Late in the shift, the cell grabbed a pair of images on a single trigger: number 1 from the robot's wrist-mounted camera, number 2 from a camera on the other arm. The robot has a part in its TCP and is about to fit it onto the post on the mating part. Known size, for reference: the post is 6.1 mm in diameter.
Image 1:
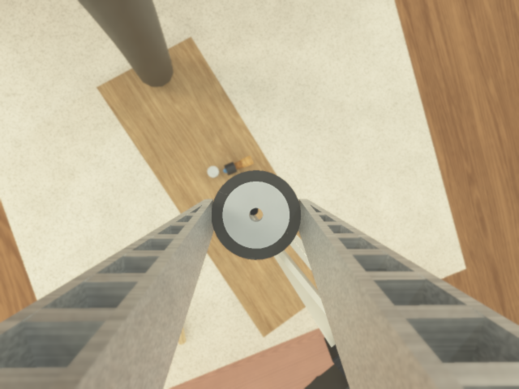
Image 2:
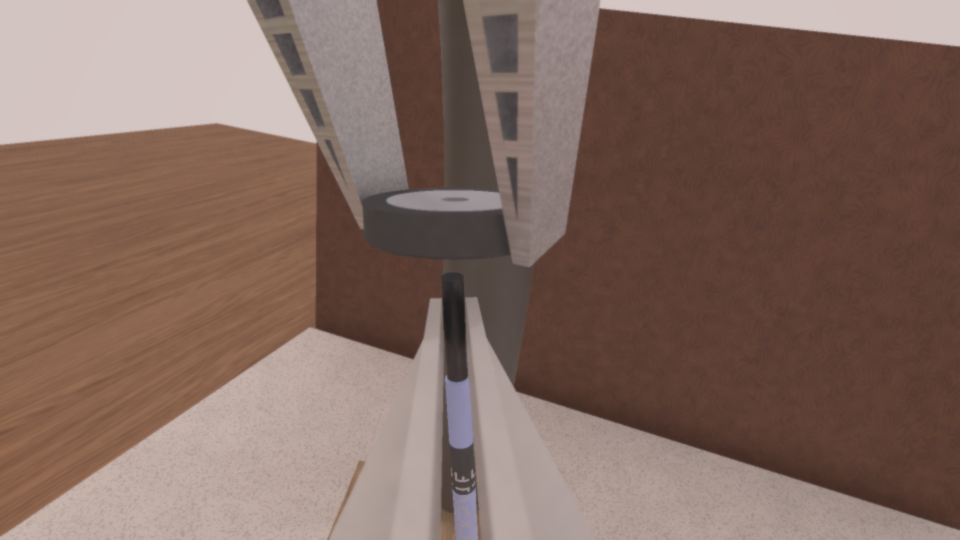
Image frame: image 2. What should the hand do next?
Tilt the part's rear end 3° to the left and 6° toward the viewer, pivoting on its leading end. Move the part 0.14 cm to the left and 0.13 cm away from the viewer. Then push it straight on.
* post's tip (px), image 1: (253, 210)
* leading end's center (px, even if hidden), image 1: (256, 213)
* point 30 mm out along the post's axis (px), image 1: (252, 220)
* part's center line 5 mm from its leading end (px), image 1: (256, 214)
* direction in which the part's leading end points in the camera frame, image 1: [0.01, 0.01, 1.00]
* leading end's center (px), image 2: (455, 237)
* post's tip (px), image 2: (451, 276)
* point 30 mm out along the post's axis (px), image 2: (445, 162)
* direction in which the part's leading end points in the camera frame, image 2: [-0.01, 0.96, 0.28]
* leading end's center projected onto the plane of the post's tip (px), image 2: (457, 278)
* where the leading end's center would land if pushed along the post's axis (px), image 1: (256, 210)
